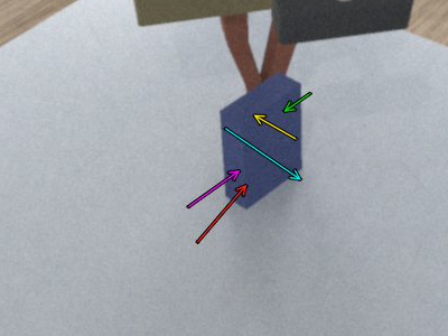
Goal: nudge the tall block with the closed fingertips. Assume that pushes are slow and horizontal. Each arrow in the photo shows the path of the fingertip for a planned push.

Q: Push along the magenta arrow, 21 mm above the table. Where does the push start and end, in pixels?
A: From (188, 206) to (238, 171)

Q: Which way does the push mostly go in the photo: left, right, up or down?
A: right

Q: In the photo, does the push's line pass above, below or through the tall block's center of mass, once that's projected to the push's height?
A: Through it

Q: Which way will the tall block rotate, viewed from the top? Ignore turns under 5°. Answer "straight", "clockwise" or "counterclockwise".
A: straight
